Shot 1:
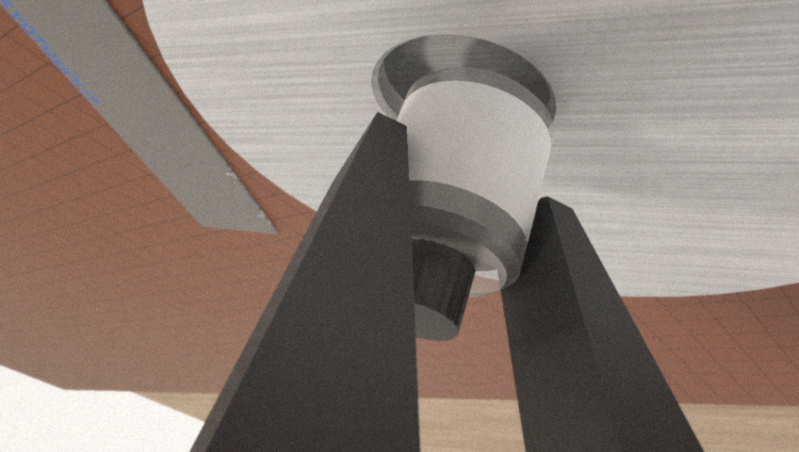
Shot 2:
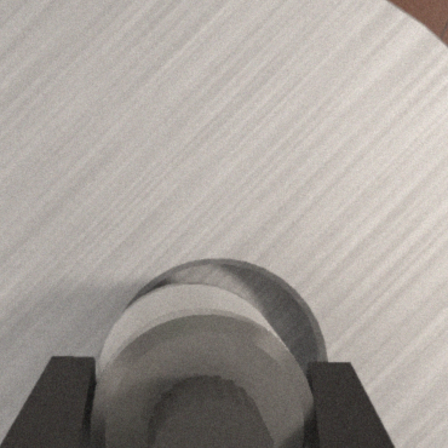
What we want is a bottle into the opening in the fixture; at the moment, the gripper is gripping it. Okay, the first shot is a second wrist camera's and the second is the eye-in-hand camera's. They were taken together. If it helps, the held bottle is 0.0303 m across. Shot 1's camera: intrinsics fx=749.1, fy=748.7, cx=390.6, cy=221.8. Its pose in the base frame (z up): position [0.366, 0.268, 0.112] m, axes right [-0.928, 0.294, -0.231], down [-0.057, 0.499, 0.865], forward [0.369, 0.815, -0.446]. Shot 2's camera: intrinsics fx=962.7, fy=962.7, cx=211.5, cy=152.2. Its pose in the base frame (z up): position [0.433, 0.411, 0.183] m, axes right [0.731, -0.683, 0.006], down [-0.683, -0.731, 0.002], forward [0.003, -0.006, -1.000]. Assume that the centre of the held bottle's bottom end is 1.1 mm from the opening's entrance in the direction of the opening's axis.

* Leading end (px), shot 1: [480, 113]
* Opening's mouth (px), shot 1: [461, 99]
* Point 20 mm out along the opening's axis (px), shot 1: [441, 183]
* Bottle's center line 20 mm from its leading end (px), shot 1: [455, 194]
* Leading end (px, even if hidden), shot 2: [190, 370]
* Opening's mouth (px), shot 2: [217, 368]
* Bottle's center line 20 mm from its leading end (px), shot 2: [198, 402]
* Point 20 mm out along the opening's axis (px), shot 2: [219, 399]
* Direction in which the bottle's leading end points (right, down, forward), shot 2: [-0.08, -0.01, 1.00]
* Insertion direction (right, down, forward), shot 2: [-0.01, 0.00, 1.00]
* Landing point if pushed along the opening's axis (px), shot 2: [190, 368]
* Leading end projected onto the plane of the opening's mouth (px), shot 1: [481, 109]
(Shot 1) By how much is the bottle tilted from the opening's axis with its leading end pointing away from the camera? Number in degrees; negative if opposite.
2
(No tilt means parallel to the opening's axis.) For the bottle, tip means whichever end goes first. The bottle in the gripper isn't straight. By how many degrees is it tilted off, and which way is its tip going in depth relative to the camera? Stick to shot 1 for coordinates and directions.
2°, tip away from the camera
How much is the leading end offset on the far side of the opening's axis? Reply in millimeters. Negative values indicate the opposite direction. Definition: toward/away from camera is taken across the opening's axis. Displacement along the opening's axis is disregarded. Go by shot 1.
2
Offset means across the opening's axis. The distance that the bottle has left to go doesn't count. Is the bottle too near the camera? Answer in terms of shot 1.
No
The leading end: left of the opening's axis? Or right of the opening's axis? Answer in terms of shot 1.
Right
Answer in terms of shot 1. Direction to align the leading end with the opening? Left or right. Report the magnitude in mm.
4 mm left
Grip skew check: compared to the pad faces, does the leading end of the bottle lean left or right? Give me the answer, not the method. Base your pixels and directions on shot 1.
Right
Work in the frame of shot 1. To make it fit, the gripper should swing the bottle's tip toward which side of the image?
Left
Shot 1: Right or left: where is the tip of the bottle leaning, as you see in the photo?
right
